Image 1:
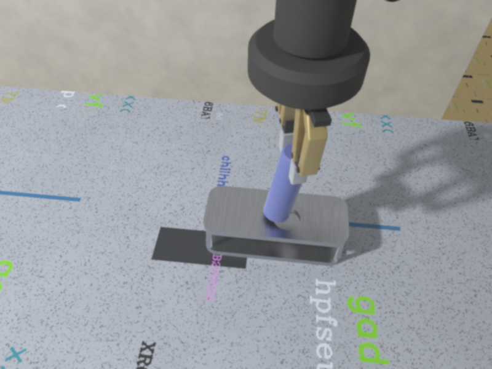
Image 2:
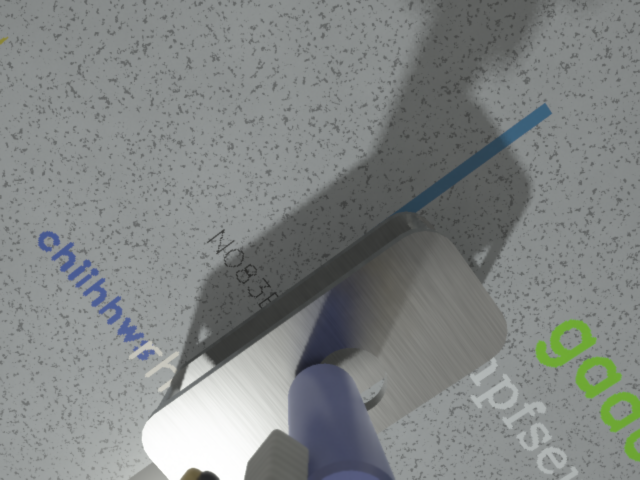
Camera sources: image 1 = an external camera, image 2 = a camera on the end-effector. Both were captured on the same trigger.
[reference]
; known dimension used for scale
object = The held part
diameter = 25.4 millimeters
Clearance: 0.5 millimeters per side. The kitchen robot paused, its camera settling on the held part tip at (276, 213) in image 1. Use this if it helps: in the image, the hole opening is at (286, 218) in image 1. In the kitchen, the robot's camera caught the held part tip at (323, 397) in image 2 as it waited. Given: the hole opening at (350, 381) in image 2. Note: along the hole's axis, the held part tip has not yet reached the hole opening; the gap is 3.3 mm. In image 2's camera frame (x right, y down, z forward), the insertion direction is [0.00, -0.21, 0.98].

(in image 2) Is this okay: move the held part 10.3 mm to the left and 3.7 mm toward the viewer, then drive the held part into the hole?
No. That move goes the wrong way. Tilt the held part's rear end 5 degrees to the left and 9 degrees away from the viewer, pivoting on its tip. Move the held part 10.3 mm to the right and 3.7 mm toward the viewer. Then slide it straight in.

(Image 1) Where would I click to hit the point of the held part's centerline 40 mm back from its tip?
(286, 184)

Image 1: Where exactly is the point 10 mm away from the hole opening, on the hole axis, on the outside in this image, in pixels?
(287, 212)

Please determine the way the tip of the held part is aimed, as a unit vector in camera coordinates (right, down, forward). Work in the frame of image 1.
[-0.17, 0.68, 0.71]

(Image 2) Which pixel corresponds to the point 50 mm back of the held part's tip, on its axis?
(336, 462)

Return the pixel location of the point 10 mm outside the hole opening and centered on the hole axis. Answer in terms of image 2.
(352, 395)

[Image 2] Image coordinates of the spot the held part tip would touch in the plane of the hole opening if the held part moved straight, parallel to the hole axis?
(323, 392)

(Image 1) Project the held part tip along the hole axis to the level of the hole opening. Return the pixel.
(275, 215)

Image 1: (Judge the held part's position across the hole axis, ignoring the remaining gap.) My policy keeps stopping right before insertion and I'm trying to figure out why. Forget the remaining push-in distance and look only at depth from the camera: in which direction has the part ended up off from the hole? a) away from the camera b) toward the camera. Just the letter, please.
a

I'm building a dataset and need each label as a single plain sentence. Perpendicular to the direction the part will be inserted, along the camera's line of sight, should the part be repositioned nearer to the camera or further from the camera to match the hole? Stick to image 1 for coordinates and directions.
It should be repositioned nearer to the camera.
